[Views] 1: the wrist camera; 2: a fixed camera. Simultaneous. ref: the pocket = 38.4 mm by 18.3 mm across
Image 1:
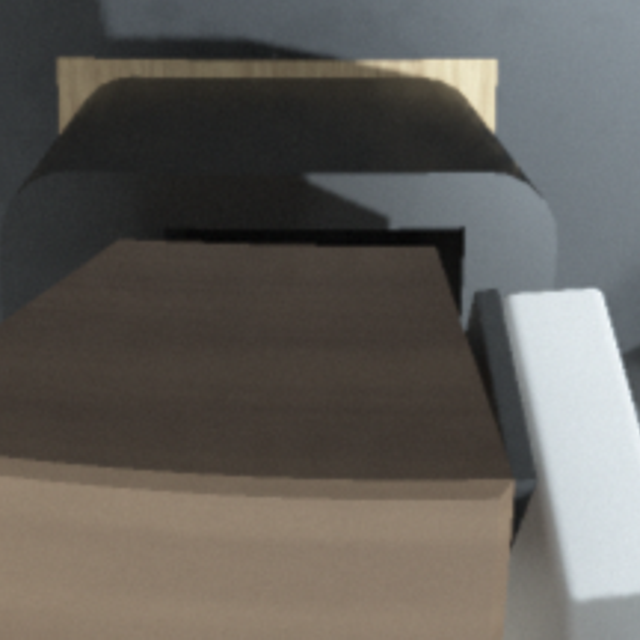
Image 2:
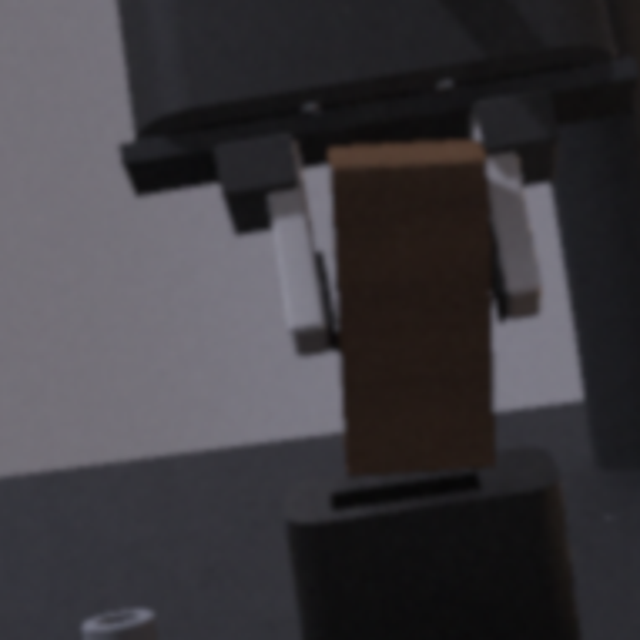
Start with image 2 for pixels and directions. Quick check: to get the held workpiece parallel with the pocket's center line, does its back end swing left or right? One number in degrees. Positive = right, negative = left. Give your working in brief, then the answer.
Tip at [419, 459]
50 mm back along its center line: [412, 273]
If it were straight, that would be at [393, 266]
The difference has a component of 16.8 px right
At about 4.03 px/mm, that's 16.8 / 4.03 = 4.2 mm
Its back end leans asin(4.2 / 50) = 5° that way, so its tip points left
Answer: -5
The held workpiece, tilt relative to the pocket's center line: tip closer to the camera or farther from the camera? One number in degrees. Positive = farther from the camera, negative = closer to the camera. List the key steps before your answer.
If it were straight, the held workpiece would be seen about 75° from end-on
It's seen about 65° from end-on
Its back end leans 75 - 65 = 10° closer to the camera, so its tip points farther from the camera
Answer: 10
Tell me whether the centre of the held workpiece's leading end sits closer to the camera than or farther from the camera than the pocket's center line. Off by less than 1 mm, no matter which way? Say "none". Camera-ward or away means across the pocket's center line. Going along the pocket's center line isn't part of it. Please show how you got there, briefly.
Image 2: tip at [419, 459], pocket at [405, 491]
Image 1: tip at [274, 315], pocket at [310, 297]
Let g be the gap along the axis, d the offset away from image 2's camera, and s the offset to the right in image 2
s ≈ 4.5 mm
In image 2 it looks 7.4 mm out along the axis: 0.96 g + 0.27 d = 7.4
In image 1 it looks 1.8 mm out along the axis: 0.37 g + 0.92 d - 0.1 s = 1.8
Solving: g = 7.9 mm, d = -0.7 mm
Answer: none
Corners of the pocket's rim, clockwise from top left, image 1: [156, 227], [465, 226], [458, 359], [158, 360]
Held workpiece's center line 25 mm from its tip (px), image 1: [254, 368]
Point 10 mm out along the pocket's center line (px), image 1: [313, 328]
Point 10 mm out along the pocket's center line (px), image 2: [400, 453]
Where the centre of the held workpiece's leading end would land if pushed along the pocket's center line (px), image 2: [423, 489]
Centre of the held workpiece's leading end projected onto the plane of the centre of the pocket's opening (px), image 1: [274, 291]
